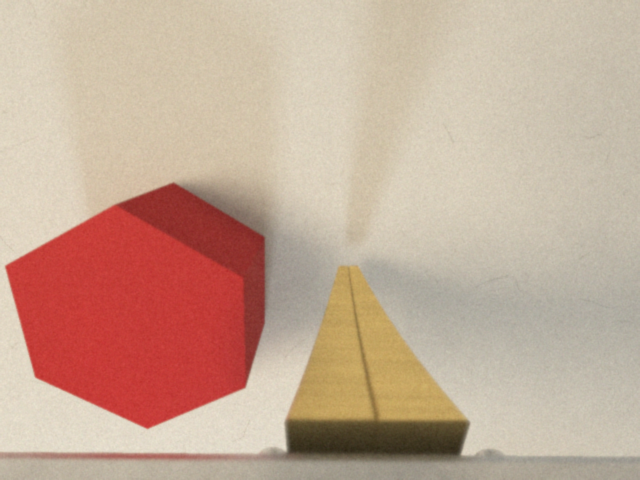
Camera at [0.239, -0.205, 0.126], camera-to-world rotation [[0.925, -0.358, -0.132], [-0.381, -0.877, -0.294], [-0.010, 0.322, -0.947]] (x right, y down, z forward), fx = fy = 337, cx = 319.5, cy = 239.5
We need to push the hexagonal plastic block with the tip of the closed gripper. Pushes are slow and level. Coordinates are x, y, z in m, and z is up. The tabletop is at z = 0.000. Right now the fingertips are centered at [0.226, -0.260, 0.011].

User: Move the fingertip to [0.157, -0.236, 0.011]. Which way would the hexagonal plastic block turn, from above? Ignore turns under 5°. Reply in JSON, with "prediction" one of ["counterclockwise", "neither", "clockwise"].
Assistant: {"prediction": "neither"}

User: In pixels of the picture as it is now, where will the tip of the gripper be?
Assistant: [157, 290]
